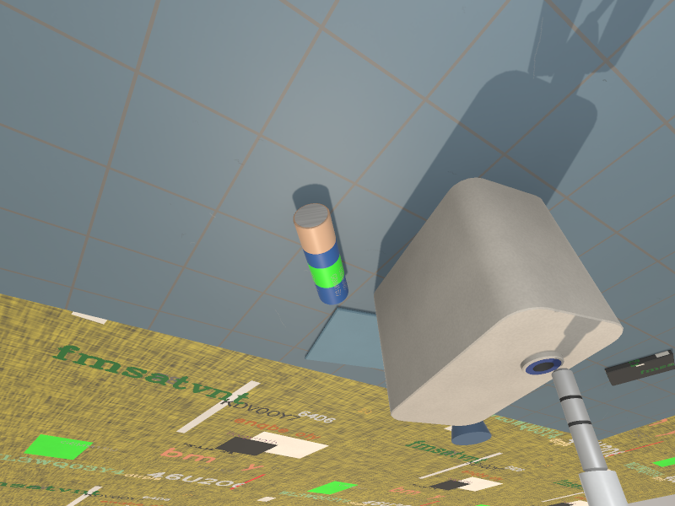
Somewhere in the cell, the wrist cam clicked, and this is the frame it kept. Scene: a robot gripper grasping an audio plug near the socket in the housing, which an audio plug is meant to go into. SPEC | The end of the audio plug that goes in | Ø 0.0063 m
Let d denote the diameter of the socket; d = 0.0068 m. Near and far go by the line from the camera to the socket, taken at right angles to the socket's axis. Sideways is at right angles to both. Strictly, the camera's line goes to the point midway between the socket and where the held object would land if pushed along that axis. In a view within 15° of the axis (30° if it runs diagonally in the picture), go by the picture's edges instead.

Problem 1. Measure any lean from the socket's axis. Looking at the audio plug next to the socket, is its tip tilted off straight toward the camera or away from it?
Its tip is tilted off toward the camera.

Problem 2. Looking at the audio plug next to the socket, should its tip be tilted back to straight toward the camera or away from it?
Its tip should be tilted back away from the camera.

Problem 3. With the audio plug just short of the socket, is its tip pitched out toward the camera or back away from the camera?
Out toward the camera

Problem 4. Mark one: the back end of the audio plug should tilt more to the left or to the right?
right

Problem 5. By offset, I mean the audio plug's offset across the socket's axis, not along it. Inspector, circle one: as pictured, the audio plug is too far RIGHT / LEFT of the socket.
Right
